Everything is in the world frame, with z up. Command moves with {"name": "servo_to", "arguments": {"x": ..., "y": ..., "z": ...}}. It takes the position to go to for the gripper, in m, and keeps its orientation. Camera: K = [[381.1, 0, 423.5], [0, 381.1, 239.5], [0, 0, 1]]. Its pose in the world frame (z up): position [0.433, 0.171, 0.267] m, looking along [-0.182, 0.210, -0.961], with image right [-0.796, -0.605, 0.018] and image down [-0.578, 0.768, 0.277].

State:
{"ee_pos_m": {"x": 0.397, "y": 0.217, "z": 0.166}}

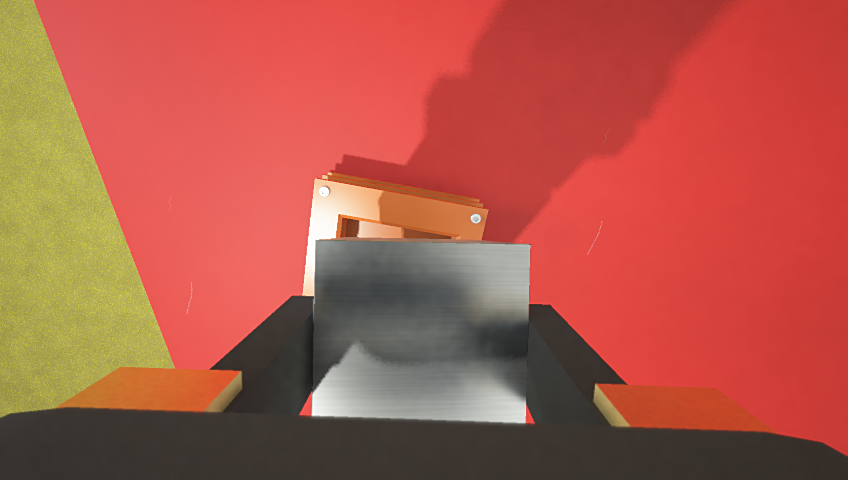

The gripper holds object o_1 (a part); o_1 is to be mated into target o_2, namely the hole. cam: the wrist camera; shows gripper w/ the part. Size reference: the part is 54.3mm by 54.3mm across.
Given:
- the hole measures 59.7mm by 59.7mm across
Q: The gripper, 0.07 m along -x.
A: {"name": "servo_to", "arguments": {"x": 0.327, "y": 0.217, "z": 0.166}}

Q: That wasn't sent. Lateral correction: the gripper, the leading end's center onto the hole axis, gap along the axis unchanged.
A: {"name": "servo_to", "arguments": {"x": 0.401, "y": 0.229, "z": 0.166}}
